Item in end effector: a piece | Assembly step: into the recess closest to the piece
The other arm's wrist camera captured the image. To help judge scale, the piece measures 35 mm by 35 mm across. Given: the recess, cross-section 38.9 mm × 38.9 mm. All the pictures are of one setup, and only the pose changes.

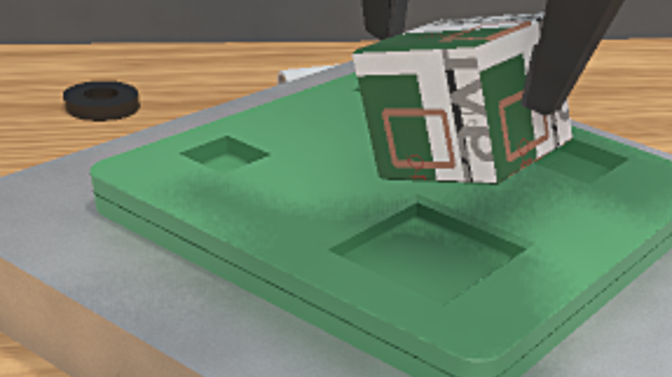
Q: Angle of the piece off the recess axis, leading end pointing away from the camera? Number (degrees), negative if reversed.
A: -9
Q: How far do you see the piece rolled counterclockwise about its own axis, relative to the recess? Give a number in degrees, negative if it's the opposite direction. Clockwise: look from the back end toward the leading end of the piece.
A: +1
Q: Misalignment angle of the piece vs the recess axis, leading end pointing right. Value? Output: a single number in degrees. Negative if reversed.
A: +14
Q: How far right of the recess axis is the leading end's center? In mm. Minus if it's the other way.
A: +10.7
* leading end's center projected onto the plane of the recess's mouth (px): (467, 261)
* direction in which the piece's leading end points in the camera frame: [0.15, 0.89, 0.42]

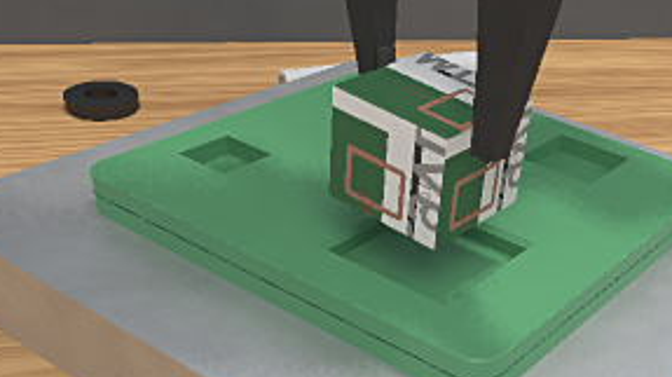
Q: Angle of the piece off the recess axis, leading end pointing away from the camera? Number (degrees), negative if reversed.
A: +3
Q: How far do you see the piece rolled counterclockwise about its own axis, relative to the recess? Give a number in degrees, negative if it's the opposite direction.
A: -1
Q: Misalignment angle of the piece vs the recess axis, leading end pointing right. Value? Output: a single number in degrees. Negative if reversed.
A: -2
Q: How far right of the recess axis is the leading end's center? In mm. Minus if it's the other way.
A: -2.1
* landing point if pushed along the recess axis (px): (421, 241)
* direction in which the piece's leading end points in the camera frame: [-0.15, 0.78, 0.60]
